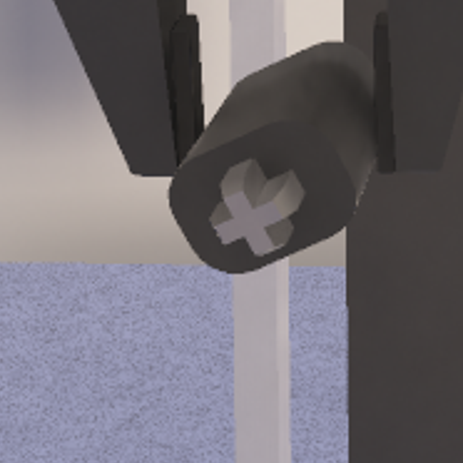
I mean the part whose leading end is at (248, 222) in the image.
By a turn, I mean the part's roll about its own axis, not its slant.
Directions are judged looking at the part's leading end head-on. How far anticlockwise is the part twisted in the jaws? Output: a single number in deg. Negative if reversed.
26

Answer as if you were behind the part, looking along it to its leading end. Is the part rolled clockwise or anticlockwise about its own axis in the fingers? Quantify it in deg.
26° clockwise
